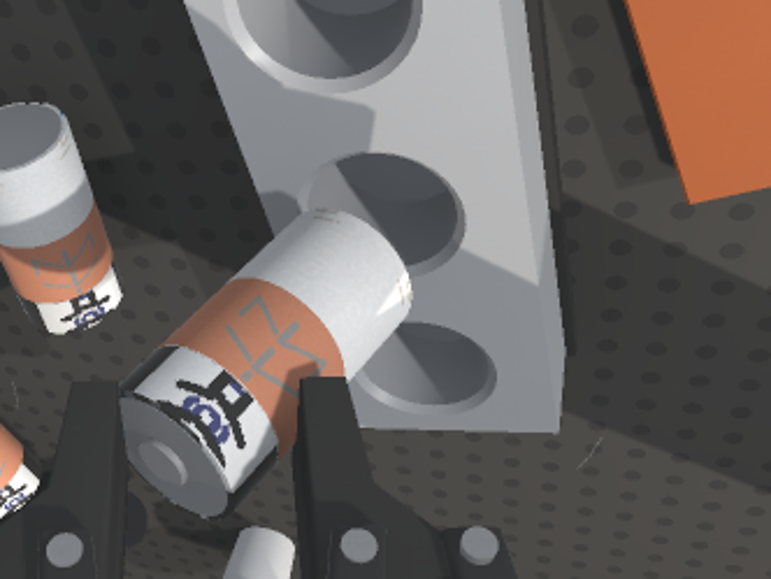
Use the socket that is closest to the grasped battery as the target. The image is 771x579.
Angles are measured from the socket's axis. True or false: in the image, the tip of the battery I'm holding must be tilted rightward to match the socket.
False
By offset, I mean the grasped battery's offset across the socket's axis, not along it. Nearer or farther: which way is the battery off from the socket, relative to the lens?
Farther
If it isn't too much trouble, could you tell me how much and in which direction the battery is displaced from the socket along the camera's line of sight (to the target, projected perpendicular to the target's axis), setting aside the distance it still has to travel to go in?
3 mm away from the camera
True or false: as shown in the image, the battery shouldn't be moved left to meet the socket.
True
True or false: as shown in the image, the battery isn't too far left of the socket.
False
